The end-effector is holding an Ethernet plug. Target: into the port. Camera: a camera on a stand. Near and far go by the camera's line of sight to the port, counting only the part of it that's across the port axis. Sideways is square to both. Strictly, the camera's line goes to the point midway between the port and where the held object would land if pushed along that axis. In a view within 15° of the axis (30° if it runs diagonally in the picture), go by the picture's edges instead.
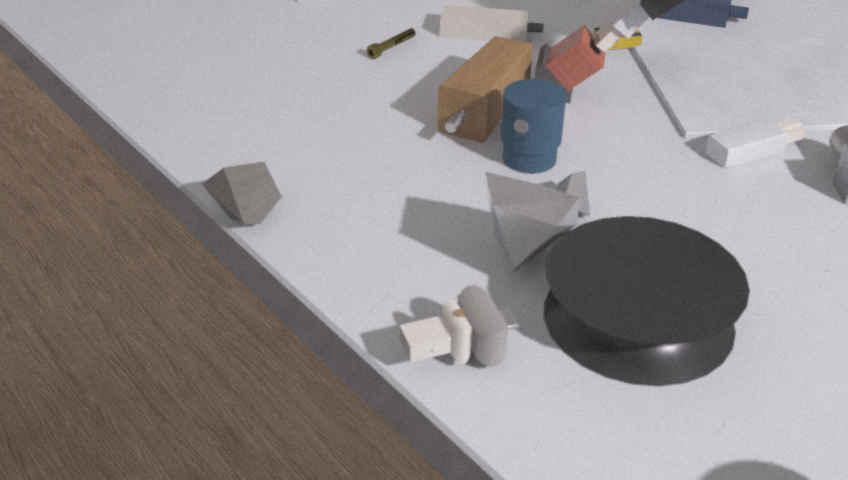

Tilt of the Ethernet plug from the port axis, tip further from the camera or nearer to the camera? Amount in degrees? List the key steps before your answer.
If it were straight, the Ethernet plug would be seen about 72° from end-on
It's seen about 78° from end-on
Its tail end leans 78 - 72 = 6° further from the camera, so its tip points nearer to the camera
=> 6° nearer
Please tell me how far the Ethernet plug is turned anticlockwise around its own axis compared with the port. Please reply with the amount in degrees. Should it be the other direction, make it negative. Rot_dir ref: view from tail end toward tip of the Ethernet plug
12
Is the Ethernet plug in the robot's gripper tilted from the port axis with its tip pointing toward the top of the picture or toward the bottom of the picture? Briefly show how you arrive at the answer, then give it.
Tip at (598, 44)
30 mm back along its center line: (636, 6)
If it were straight, that would be at (641, 14)
The difference has a component of 9.4 px toward the top of the picture
At about 1.8 px/mm, that's 9.4 / 1.8 = 5.2 mm
Its tail end leans asin(5.2 / 30) = 10° that way, so its tip points toward the bottom of the picture
=> down
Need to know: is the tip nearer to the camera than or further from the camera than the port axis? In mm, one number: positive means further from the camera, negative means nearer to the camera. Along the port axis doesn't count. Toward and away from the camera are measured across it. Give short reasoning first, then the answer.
Tip at (598, 44), port at (593, 45)
Gap along the axis ≈ 2.0 mm
Pushed straight in, it lands at (595, 46)
Its miss has a component of 0.8 px further from the camera
Scale that way ≈ 0.55 px/mm
Offset = 0.8 / 0.55 = 1.5 mm
=> 1.5
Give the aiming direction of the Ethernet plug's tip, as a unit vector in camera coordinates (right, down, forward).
[-0.64, 0.62, 0.46]
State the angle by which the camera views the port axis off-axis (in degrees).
72
